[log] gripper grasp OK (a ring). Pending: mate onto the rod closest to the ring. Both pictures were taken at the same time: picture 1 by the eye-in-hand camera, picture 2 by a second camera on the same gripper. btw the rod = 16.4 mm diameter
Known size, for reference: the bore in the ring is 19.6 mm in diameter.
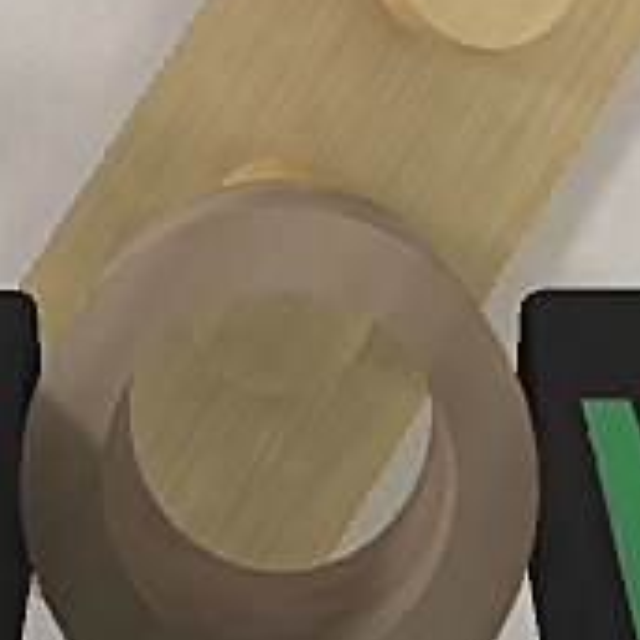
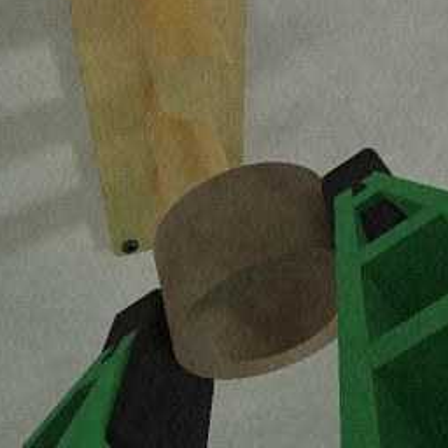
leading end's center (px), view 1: (280, 408)
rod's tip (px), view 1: (279, 293)
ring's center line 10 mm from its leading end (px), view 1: (279, 449)
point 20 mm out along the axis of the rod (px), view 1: (280, 339)
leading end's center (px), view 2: (245, 227)
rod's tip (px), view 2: (199, 89)
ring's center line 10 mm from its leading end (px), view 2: (264, 283)
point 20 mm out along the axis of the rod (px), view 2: (224, 162)
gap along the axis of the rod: 34.9 mm
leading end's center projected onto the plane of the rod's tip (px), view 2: (195, 85)
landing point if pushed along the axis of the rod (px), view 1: (279, 310)

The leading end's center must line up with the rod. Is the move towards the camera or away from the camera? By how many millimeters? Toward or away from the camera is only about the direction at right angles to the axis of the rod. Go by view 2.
1.3 mm away

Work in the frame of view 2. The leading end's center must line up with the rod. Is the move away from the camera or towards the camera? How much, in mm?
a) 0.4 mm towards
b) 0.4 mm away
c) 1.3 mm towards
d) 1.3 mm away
d

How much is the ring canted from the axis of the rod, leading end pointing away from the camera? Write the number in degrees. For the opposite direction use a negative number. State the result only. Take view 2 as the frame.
0

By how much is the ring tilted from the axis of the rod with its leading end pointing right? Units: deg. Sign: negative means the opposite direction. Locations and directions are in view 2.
0
